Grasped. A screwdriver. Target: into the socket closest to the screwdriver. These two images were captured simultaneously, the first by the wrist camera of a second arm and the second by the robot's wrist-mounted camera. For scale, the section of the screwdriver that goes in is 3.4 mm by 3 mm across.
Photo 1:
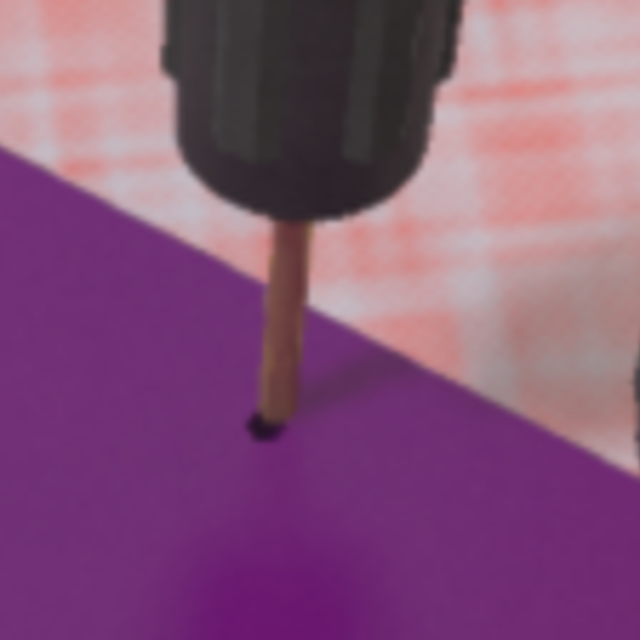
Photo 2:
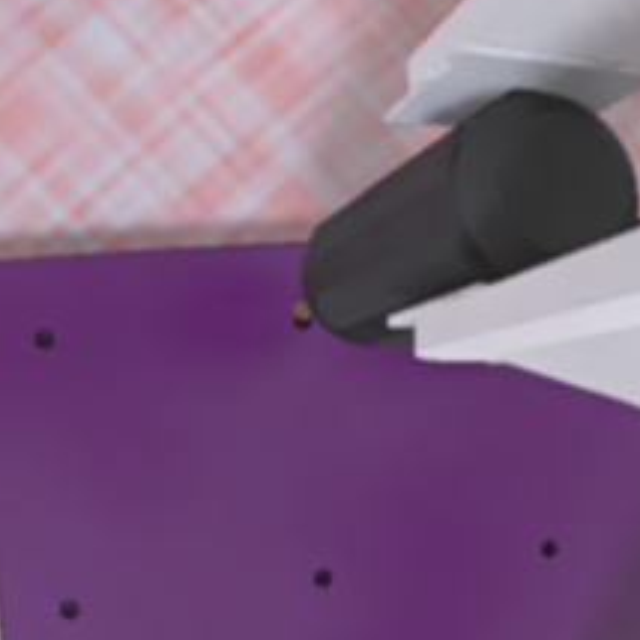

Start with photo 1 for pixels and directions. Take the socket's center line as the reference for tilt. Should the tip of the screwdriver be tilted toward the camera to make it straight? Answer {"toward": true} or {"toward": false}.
{"toward": false}

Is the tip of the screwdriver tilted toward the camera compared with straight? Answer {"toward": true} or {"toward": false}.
{"toward": true}

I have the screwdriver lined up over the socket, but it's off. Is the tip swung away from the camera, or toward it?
Toward the camera.

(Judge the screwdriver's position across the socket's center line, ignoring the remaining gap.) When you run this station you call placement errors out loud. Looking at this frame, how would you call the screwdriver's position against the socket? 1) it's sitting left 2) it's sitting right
2

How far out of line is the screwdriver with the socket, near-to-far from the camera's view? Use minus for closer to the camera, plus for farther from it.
+2 mm

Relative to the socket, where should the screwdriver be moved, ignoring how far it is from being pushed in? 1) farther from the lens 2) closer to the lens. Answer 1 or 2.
2
